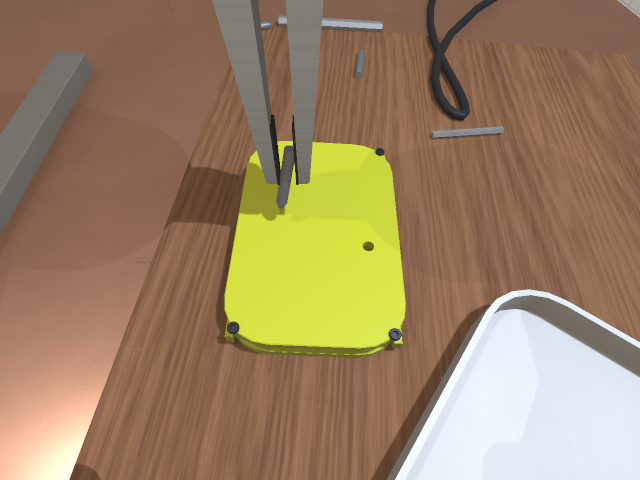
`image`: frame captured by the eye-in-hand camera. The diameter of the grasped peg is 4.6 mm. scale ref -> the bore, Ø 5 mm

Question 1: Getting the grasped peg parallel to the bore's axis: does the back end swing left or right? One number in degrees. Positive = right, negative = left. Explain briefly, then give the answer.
Lower end at [280, 206]
20 mm back along its center line: [287, 167]
If it were straight, that would be at [279, 174]
The difference has a component of 6.6 px right
At about 2.61 px/mm, that's 6.6 / 2.61 = 2.5 mm
Its back end leans asin(2.5 / 20) = 7° that way, so its lower end points left
Final answer: -7

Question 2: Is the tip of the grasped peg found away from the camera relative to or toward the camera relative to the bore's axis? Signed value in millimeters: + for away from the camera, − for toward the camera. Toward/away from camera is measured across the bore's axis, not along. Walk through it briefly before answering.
Lower end at [280, 206], bore at [368, 246]
Gap along the axis ≈ 9.7 mm
Pushed straight in, it lands at [281, 220]
Its miss has a component of 16.8 px away from the camera
Scale that way ≈ 1.89 px/mm
Offset = 16.8 / 1.89 = 8.9 mm
Final answer: 8.9

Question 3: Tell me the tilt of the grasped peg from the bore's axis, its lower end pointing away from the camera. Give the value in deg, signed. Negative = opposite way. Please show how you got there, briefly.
If it were straight, the grasped peg would be seen about 38° from end-on
It's seen about 51° from end-on
Its back end leans 51 - 38 = 13° away from the camera, so its lower end points toward the camera
Final answer: -13
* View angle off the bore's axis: 34°
